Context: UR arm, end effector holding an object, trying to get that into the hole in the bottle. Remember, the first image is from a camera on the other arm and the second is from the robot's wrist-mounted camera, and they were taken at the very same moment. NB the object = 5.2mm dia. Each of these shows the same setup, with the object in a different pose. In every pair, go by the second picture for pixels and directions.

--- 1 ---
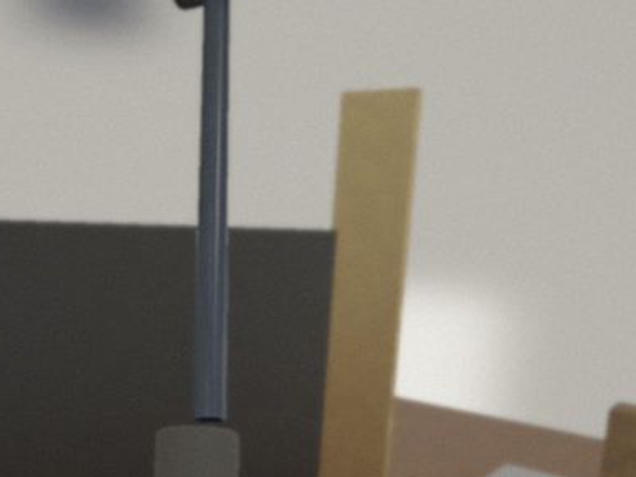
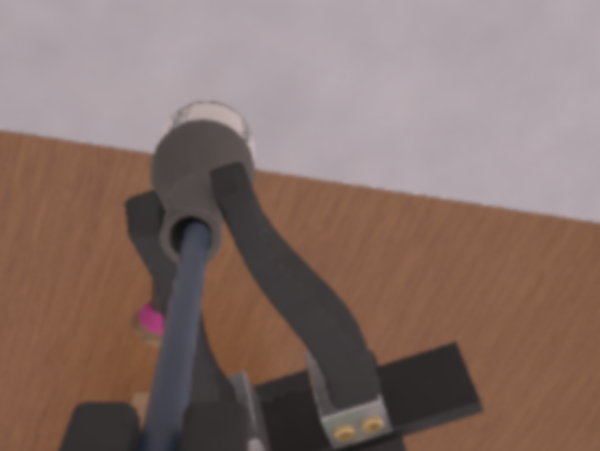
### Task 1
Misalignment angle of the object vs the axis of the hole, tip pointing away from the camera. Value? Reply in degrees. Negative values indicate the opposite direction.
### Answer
0
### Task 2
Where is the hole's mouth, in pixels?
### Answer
(190, 237)
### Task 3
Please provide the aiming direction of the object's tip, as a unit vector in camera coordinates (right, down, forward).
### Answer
[0.01, -0.20, 0.98]

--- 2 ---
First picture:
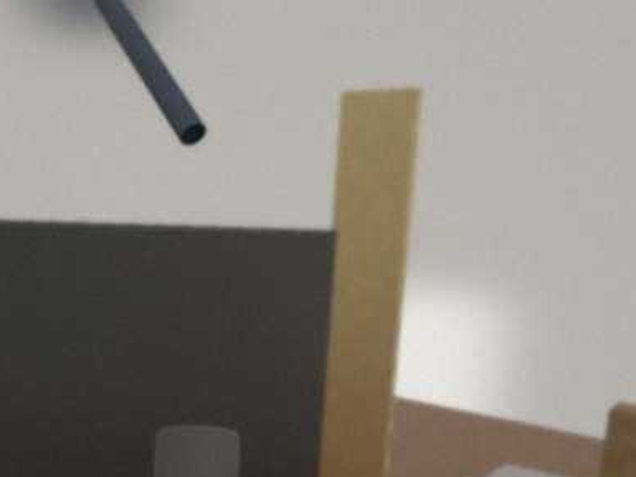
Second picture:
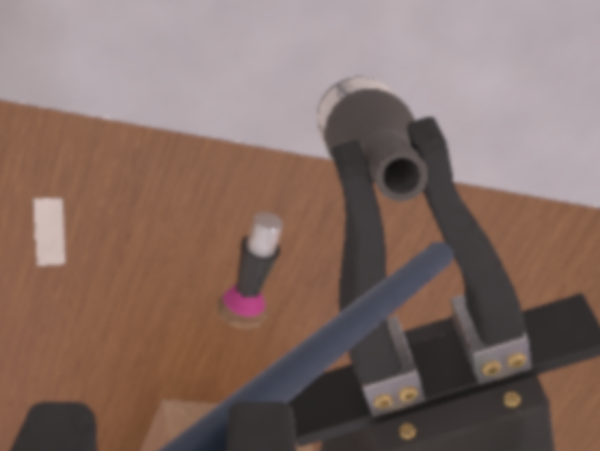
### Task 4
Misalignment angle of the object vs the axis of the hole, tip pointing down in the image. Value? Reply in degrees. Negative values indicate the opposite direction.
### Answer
-1
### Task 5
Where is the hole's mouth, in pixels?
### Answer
(401, 176)
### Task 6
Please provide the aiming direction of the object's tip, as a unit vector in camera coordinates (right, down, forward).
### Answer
[0.50, -0.17, 0.85]

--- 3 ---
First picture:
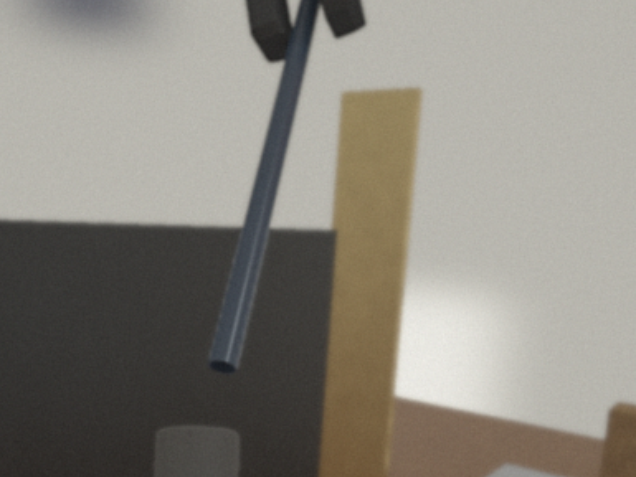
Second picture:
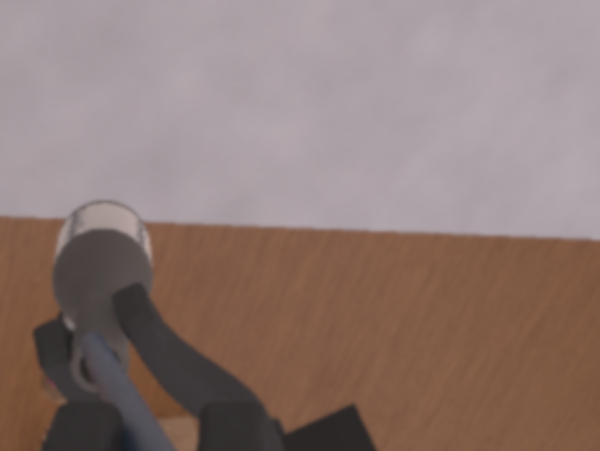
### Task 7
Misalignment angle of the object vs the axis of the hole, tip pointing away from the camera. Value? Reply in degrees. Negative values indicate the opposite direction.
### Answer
15
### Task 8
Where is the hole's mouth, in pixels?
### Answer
(99, 366)
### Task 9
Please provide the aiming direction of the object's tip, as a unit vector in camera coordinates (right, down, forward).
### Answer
[-0.21, 0.06, 0.97]

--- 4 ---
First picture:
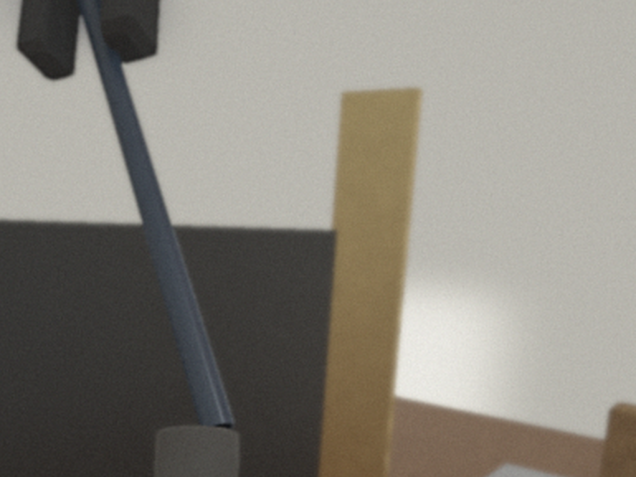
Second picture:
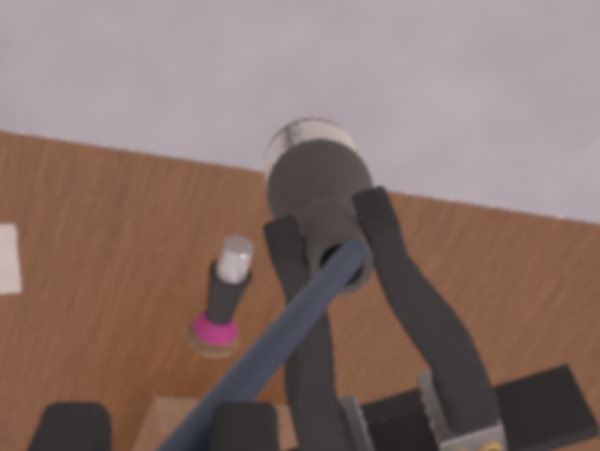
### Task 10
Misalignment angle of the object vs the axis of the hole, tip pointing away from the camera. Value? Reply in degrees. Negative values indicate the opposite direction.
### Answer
8
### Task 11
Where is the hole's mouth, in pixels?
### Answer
(341, 265)
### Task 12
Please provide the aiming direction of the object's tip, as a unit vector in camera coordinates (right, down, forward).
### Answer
[0.33, -0.17, 0.93]

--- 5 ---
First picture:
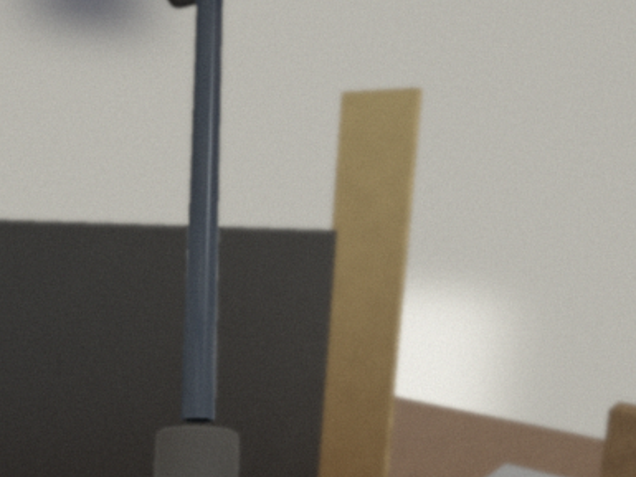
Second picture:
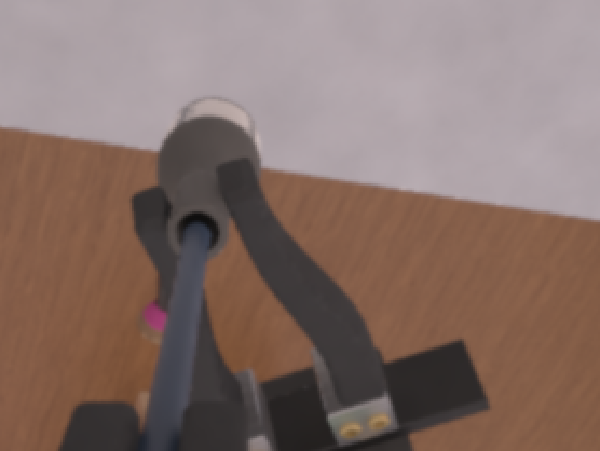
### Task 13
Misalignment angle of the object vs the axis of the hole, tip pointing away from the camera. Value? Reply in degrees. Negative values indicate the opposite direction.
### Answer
0
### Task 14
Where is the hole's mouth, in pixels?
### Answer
(197, 232)
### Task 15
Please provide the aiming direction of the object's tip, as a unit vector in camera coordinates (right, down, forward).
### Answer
[0.01, -0.20, 0.98]
